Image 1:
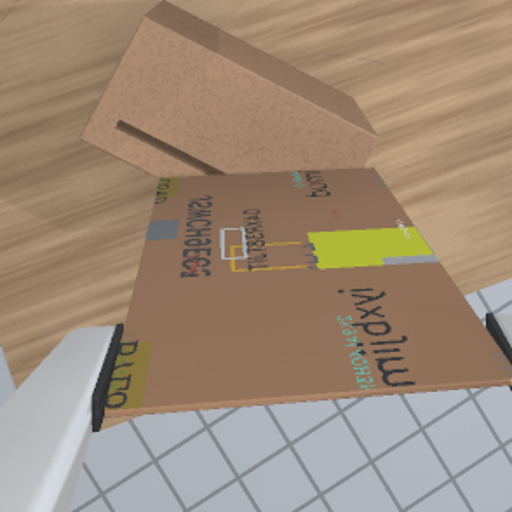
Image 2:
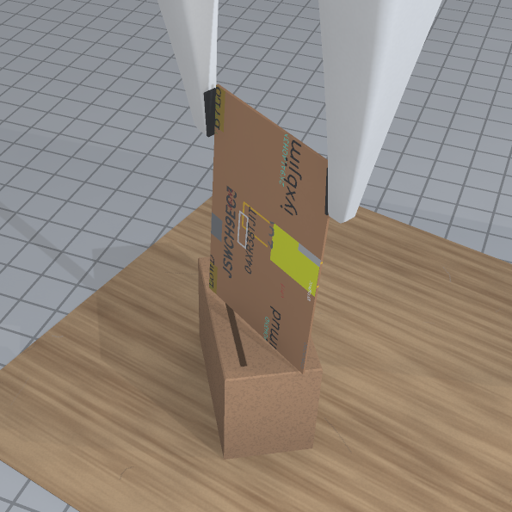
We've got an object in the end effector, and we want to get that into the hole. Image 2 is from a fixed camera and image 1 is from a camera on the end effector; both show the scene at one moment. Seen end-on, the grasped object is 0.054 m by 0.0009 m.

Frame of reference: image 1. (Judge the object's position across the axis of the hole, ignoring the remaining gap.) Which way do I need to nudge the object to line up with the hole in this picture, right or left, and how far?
Left, 13.7 mm
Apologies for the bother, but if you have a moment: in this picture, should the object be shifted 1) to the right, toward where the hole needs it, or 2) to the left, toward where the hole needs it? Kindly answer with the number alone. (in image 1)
2
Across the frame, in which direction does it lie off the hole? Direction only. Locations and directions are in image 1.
right
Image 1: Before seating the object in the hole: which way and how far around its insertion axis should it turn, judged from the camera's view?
clockwise 29°
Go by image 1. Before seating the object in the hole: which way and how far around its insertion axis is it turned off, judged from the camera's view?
counterclockwise 29°
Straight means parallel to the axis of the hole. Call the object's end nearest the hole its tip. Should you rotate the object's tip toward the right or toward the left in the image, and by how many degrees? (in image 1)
Toward the right, 2°
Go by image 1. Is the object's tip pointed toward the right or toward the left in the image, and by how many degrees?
Toward the left, 2°
